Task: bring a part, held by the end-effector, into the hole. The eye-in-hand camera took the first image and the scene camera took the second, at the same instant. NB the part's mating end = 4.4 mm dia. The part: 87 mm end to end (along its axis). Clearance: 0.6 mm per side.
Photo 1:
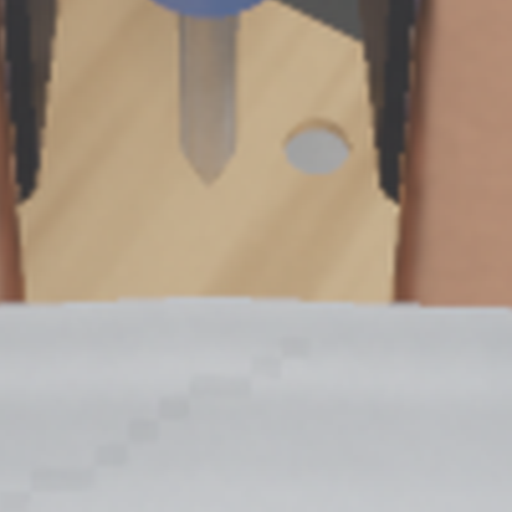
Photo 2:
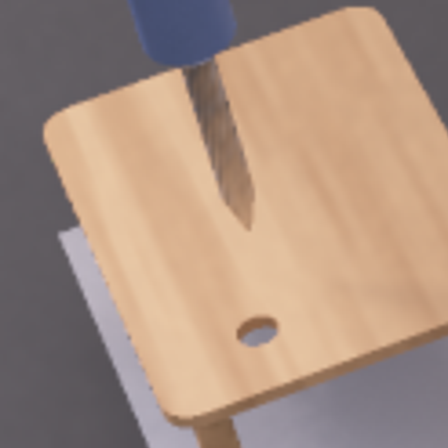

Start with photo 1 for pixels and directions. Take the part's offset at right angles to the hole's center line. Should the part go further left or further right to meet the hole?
right
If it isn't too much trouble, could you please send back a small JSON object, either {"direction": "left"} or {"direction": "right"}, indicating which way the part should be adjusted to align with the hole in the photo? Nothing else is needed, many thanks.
{"direction": "right"}
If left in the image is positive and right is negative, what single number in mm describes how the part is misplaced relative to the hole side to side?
+8.8 mm
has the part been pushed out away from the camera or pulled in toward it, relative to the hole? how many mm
pulled in toward the camera, 7.1 mm
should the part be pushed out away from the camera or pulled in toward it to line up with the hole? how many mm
pushed out away from the camera, 7.1 mm
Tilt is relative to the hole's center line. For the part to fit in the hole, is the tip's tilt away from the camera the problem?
No
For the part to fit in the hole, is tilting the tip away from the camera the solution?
Yes
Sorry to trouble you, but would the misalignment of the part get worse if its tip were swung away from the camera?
No
